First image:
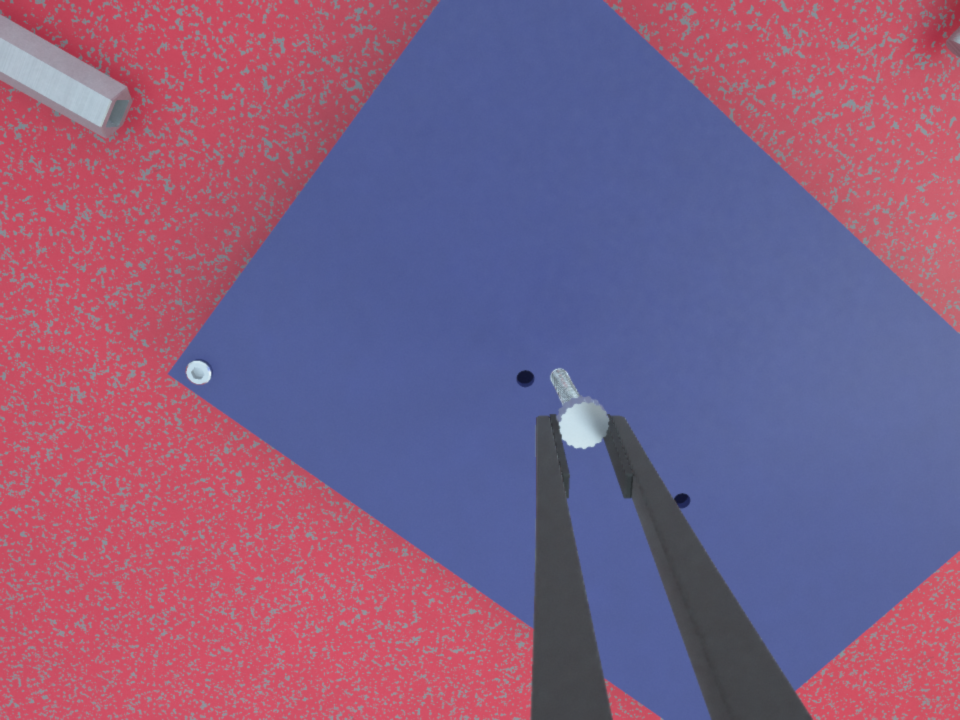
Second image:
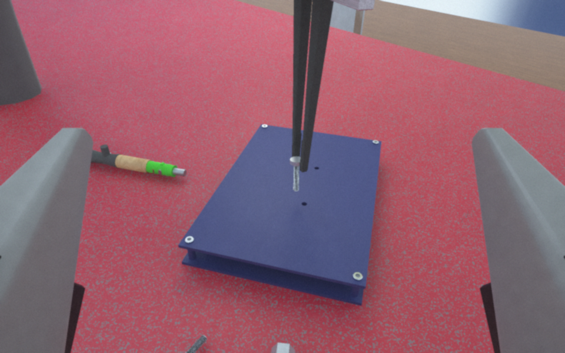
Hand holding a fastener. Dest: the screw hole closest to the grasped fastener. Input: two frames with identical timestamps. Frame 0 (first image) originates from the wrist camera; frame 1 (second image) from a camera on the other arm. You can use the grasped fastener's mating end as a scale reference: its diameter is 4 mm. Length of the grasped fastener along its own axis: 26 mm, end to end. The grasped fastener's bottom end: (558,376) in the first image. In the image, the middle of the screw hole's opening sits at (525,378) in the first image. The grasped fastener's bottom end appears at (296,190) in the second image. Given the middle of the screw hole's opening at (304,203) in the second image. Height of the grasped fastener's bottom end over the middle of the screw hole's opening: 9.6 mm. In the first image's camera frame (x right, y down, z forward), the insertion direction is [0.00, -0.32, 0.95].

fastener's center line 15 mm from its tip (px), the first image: (572,402)
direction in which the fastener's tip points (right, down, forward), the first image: [-0.08, -0.33, 0.94]
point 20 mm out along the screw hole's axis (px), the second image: (305,182)
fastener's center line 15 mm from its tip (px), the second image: (296,172)
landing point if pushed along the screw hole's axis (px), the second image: (295,200)
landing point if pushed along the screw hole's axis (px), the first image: (554,362)
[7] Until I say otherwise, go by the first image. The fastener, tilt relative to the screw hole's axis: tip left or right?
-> left
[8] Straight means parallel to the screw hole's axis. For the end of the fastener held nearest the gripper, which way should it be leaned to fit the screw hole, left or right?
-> left
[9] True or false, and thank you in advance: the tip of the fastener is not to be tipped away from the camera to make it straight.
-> False
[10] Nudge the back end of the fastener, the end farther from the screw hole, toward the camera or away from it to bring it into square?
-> Toward the camera
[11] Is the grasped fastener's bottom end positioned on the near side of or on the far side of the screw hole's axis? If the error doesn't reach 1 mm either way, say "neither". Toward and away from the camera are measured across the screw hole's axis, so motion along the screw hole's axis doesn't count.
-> near side
